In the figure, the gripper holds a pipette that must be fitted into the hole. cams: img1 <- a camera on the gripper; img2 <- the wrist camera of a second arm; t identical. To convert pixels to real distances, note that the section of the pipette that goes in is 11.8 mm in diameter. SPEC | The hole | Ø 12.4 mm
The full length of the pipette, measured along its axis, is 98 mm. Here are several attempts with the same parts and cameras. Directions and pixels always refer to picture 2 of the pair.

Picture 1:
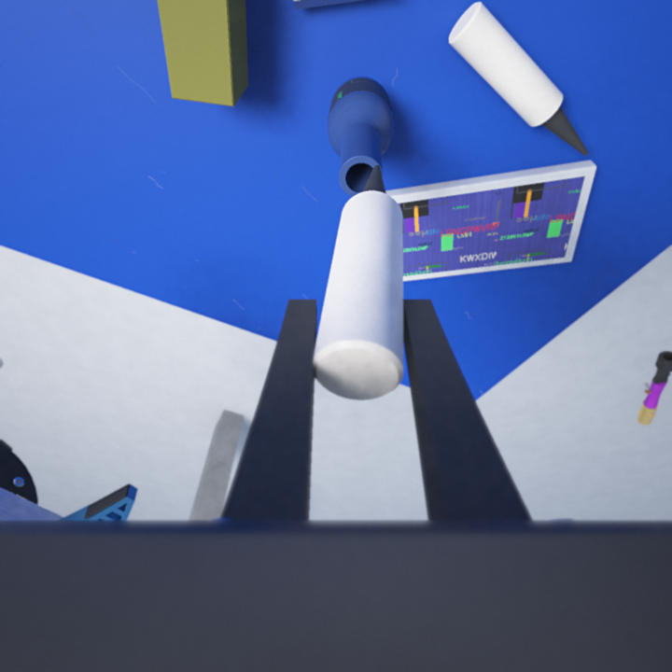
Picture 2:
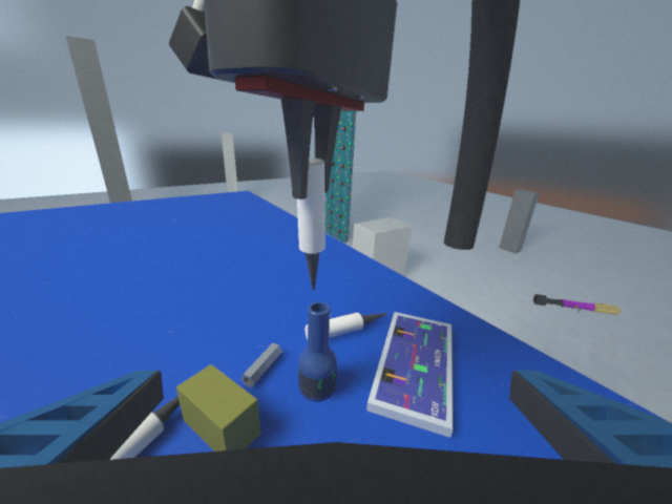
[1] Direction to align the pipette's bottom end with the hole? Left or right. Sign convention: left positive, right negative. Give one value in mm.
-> -4.5
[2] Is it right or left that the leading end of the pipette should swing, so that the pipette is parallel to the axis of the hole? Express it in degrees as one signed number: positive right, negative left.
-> -1.9
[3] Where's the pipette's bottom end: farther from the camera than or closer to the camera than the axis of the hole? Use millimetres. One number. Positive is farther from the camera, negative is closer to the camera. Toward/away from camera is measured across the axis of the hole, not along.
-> 9.3
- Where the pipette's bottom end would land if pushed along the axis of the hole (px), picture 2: [313, 301]
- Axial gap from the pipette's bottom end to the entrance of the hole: 10.7 mm

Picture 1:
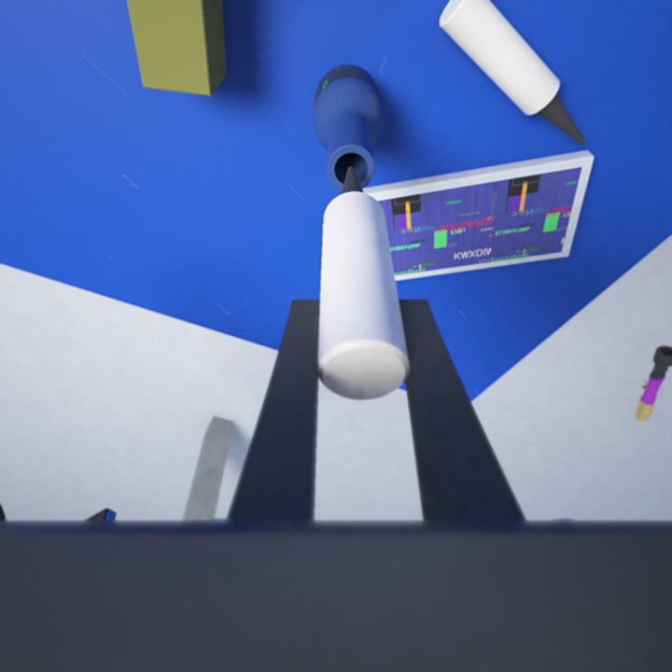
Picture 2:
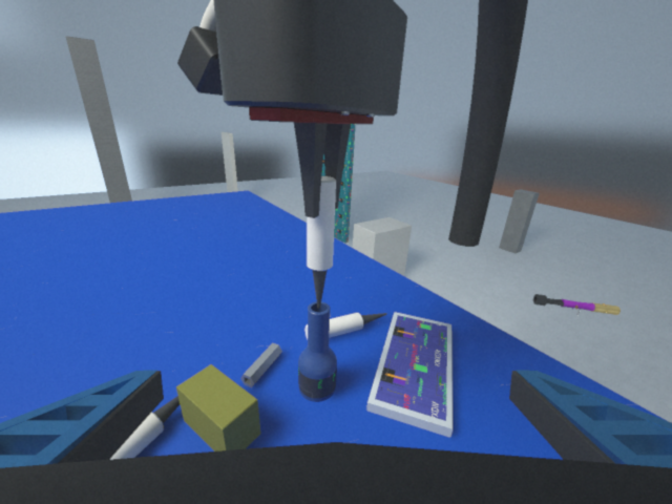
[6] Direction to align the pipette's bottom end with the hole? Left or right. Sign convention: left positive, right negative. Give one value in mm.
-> 0.0
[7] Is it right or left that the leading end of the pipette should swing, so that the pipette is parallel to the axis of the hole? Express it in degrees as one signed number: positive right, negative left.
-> 0.0
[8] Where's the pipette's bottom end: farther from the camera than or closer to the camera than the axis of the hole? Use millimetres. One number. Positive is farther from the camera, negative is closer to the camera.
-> 0.0
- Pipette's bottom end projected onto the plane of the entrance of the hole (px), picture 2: [318, 307]
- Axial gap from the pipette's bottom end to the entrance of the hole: 0.2 mm

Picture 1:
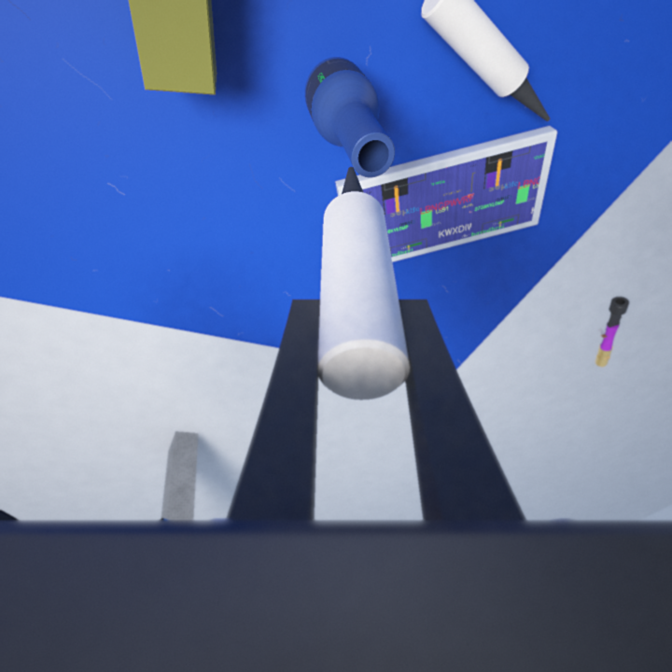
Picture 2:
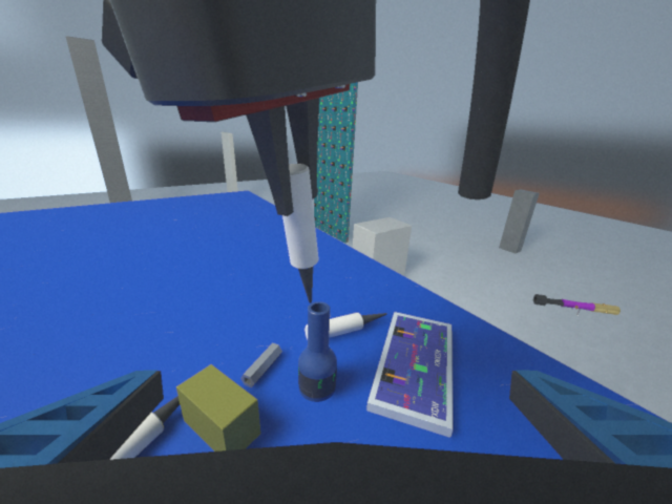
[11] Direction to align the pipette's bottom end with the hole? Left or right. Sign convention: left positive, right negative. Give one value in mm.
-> -6.4
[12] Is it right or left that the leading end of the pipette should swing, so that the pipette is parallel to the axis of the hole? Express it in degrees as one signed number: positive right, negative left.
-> -6.2
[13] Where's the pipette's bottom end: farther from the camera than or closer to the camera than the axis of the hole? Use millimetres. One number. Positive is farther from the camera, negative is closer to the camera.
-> -9.4
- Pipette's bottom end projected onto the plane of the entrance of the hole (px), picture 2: [310, 314]
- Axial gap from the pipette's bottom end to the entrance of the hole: 11.0 mm

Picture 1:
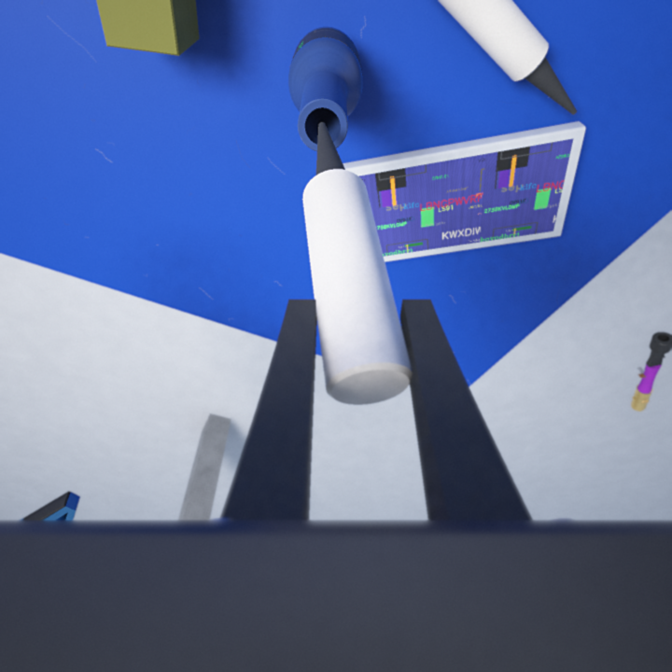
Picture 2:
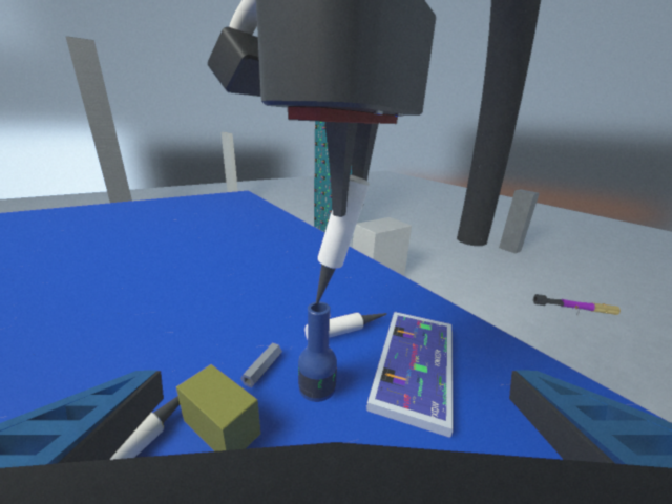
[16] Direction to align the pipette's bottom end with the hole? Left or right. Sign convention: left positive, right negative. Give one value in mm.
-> -1.5
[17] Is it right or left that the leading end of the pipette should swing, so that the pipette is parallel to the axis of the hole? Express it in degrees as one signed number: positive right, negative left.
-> 14.2
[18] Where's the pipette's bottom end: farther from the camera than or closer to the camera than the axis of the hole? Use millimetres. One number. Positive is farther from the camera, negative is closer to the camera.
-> 0.8
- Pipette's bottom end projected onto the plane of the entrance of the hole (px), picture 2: [317, 307]
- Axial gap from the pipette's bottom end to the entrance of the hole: 3.7 mm

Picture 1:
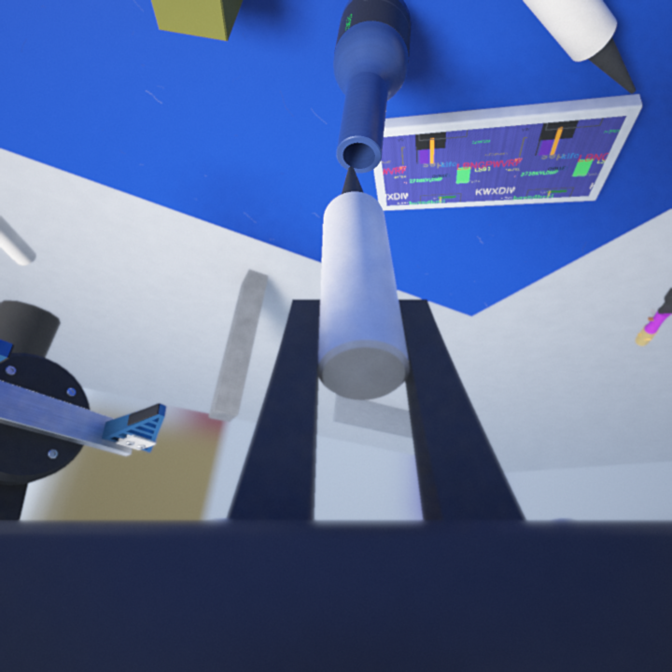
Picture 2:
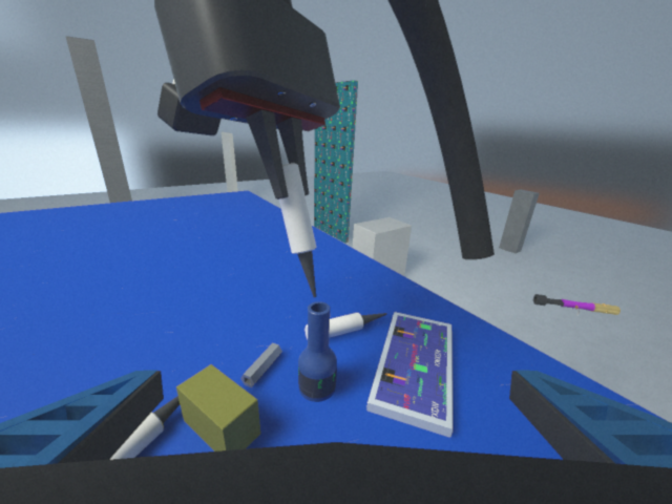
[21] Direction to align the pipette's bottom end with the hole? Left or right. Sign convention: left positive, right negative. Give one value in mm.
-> -3.1
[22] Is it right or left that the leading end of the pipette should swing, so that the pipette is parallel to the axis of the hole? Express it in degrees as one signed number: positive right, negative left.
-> -13.6
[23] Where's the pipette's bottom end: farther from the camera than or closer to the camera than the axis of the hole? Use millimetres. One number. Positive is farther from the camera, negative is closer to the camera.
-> -0.5
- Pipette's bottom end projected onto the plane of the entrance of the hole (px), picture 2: [314, 307]
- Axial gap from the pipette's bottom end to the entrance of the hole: 9.7 mm

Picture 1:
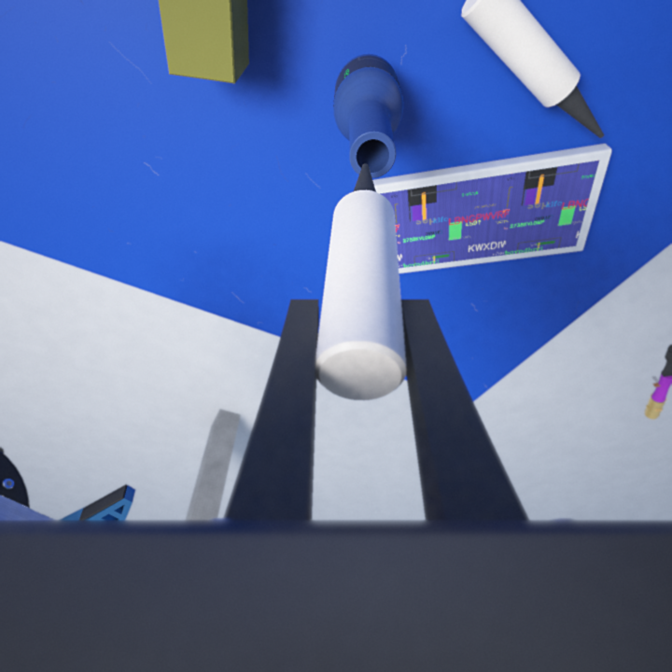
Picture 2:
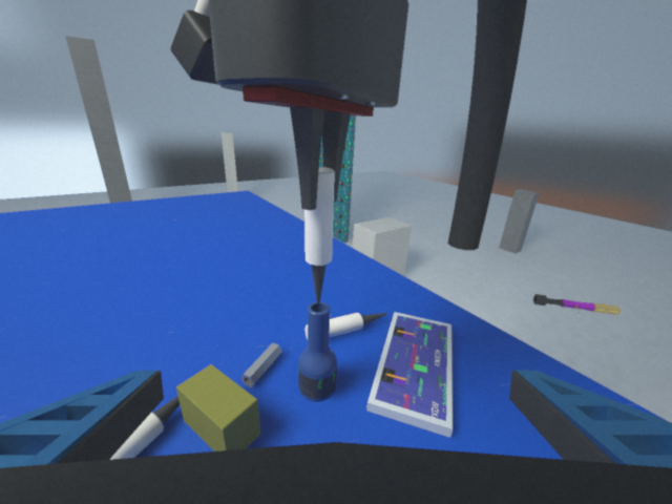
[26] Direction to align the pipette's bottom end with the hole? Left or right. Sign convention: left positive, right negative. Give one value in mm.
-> -0.5
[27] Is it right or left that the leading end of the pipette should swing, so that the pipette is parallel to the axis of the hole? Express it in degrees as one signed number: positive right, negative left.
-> -0.6
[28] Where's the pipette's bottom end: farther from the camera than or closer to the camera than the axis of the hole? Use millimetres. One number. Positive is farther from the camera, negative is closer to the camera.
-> -3.1
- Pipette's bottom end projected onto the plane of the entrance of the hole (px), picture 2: [318, 309]
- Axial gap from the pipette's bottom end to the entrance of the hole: 6.6 mm
